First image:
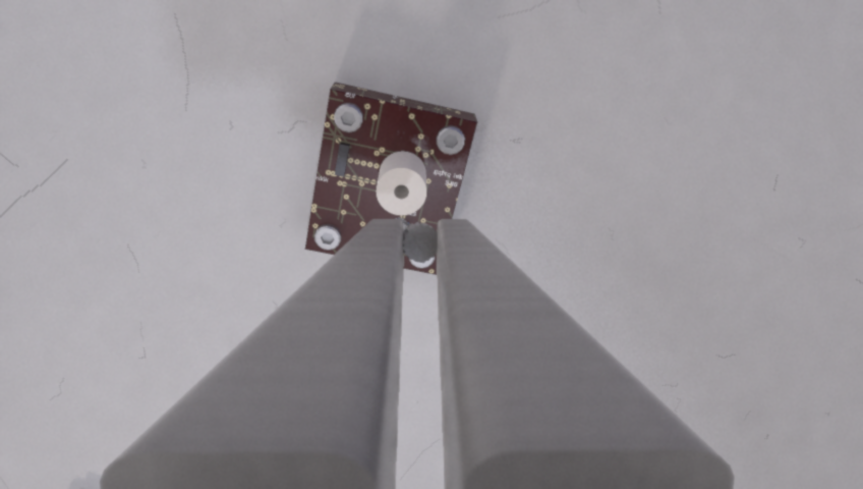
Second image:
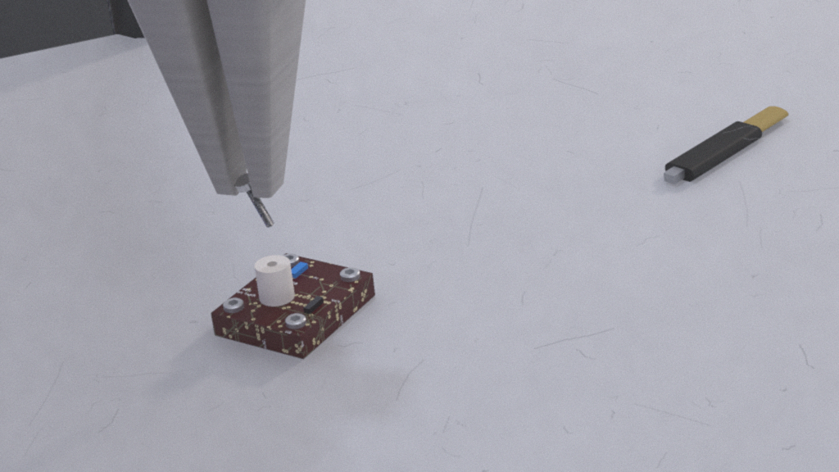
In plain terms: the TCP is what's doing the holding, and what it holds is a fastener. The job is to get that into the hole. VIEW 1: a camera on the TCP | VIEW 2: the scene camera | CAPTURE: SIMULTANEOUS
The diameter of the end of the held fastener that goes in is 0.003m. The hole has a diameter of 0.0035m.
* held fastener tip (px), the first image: [398, 224]
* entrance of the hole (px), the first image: [401, 192]
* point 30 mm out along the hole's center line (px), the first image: [397, 248]
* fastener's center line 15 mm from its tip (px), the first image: [416, 238]
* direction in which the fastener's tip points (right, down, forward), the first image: [-0.27, -0.22, 0.94]
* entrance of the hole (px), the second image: [272, 263]
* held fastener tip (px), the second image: [270, 224]
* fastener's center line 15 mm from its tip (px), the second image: [249, 189]
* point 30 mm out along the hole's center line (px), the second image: [260, 182]
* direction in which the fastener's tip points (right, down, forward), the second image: [0.38, 0.75, 0.54]
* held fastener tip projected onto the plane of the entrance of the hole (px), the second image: [275, 260]
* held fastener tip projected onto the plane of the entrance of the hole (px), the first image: [400, 201]
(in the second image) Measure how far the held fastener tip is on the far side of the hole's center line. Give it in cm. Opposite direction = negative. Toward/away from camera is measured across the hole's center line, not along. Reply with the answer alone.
+0.20
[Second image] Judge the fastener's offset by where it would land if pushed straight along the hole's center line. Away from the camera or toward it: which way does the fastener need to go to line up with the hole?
toward
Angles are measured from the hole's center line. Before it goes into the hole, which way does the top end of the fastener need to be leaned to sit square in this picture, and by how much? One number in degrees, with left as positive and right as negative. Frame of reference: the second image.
-19°
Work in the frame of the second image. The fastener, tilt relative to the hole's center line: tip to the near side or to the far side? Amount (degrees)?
far side, 4 degrees
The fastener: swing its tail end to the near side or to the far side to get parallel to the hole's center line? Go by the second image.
far side
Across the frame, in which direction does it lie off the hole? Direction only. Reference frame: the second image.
right
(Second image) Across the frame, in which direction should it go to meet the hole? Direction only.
left
